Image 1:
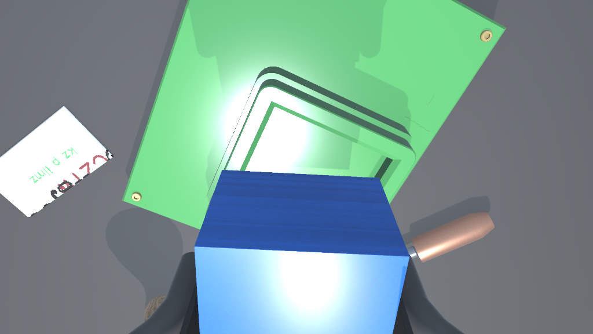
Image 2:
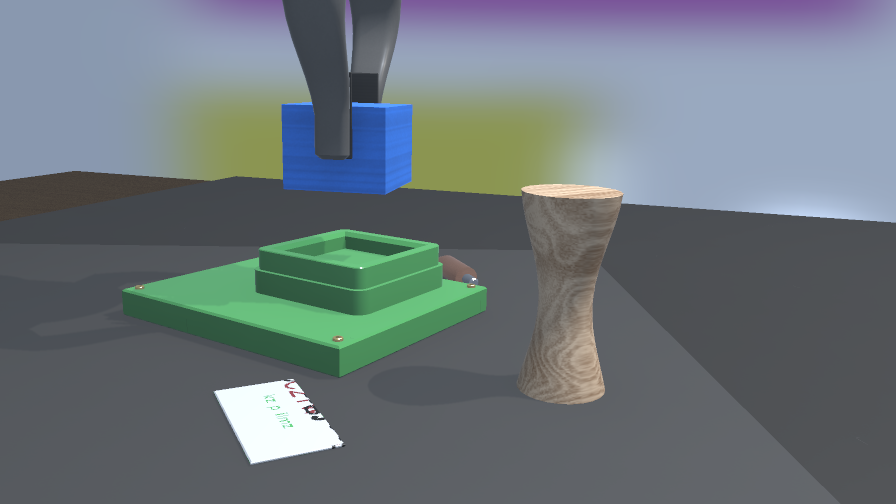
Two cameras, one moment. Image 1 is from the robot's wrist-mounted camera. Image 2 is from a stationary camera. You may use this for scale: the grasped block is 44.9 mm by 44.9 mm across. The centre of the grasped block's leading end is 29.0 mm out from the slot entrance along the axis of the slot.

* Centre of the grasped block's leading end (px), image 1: [296, 238]
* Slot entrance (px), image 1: [306, 189]
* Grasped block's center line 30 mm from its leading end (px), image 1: [296, 311]
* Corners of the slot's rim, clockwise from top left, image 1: [274, 108], [394, 162], [333, 257], [224, 215]
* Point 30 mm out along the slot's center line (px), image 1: [308, 237]
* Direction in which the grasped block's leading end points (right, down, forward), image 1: [0.00, -0.44, 0.90]
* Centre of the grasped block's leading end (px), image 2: [350, 185]
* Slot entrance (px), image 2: [350, 246]
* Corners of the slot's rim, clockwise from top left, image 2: [276, 247], [345, 232], [421, 244], [357, 263]
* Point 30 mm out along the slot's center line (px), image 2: [350, 181]
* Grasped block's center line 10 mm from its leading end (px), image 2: [350, 162]
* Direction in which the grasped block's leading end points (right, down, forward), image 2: [-0.02, 0.97, 0.22]
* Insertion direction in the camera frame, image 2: [-0.02, 0.97, 0.22]
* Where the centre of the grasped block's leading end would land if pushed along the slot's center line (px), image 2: [350, 248]
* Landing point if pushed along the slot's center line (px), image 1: [296, 192]
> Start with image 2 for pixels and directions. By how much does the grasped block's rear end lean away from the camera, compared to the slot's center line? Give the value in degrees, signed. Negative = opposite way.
0
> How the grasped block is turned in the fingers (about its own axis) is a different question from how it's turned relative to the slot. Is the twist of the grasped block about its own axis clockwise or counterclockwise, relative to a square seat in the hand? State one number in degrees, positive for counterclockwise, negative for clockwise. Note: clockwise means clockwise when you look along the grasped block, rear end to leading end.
-3
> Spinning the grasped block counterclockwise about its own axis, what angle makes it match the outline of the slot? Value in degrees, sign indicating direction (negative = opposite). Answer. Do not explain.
-22
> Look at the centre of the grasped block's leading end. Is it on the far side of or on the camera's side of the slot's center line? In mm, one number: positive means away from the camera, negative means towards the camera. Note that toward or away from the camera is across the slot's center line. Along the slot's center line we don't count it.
-4
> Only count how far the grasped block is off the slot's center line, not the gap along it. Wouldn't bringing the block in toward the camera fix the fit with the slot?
No
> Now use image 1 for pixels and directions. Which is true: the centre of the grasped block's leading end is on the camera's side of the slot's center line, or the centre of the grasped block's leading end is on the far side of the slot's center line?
Far side
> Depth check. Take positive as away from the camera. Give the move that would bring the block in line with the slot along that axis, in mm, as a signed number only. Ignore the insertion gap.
-1
